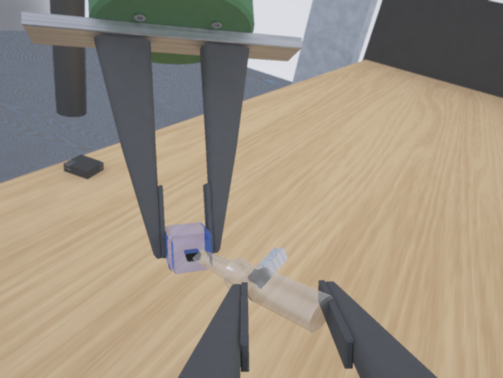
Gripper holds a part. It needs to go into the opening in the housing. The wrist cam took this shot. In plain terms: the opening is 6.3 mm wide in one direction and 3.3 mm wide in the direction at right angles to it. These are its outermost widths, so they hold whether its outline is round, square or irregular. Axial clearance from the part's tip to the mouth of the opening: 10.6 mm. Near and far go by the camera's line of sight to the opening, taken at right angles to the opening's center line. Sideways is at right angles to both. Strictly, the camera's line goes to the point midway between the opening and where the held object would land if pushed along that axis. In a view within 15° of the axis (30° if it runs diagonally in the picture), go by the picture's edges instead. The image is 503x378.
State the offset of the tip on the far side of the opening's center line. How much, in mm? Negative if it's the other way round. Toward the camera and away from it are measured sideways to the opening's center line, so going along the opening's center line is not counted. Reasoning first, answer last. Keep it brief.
Tip at [198, 255], opening at [193, 257]
Gap along the axis ≈ 10.6 mm
Pushed straight in, it lands at [193, 247]
Its miss has a component of 8.5 px to the near side
Scale that way ≈ 2.2 px/mm
Offset = 8.5 / 2.2 = 3.9 mm
Answer: -3.9

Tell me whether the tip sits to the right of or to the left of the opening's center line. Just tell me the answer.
Right

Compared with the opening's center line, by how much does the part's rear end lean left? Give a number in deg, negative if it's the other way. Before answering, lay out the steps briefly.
Tip at [198, 255]
50 mm back along its center line: [294, 300]
If it were straight, that would be at [235, 319]
The difference has a component of 63.3 px right
At about 3.55 px/mm, that's 63.3 / 3.55 = 17.8 mm
Its rear end leans asin(17.8 / 50) = 21° that way, so its tip points left
Answer: -21

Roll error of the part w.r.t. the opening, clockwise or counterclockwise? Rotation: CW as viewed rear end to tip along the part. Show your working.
Across its tip, its midline runs from [193, 260] to [203, 251]
Matched to the opening, that would run from [192, 257] to [204, 254]
So it's rolled about 29° counterclockwise
Answer: Counterclockwise

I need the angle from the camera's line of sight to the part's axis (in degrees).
39°

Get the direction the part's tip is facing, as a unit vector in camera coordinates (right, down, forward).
[-0.67, -0.13, 0.73]

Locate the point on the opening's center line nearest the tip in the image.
[198, 266]
